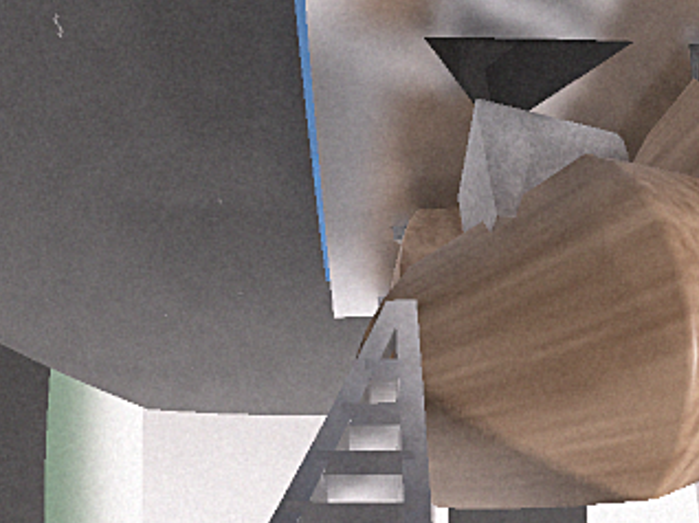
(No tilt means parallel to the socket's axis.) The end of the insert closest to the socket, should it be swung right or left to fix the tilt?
It should be swung right.

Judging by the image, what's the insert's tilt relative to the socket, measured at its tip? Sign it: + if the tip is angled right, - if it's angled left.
-2.9°

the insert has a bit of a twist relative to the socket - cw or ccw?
cw

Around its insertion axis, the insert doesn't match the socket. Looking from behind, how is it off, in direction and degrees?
Clockwise by 25.1°

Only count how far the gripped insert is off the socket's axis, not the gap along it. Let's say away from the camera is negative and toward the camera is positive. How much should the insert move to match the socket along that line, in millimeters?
+5.6 mm

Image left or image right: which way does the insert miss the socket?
Image left

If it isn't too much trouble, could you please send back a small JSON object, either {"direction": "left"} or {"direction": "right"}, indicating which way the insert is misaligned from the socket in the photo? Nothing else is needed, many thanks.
{"direction": "left"}

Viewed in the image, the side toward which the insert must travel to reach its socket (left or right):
Right
